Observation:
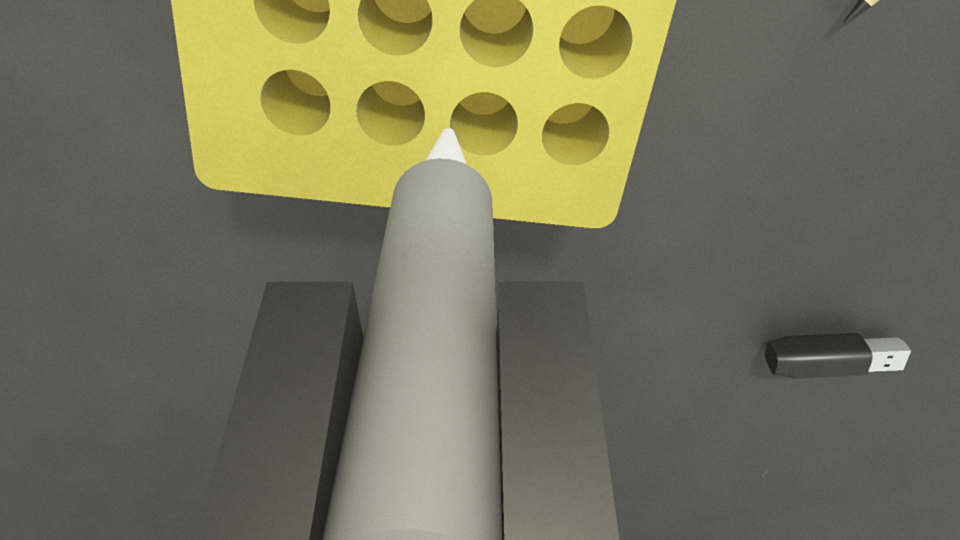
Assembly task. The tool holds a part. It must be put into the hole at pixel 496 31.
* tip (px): (448, 133)
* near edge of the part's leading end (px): (448, 128)
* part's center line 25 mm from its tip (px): (441, 215)
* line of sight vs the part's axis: 25°
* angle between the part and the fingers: 11°
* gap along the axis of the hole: 26.6 mm
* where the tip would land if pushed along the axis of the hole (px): (453, 74)
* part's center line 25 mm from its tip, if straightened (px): (441, 215)
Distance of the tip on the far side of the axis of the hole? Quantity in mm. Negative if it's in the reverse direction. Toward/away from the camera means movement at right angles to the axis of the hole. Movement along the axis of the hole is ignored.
8.3
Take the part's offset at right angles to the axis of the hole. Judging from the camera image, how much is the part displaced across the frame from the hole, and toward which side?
7.9 mm toward the left
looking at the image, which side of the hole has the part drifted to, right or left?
left
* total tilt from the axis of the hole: 0°
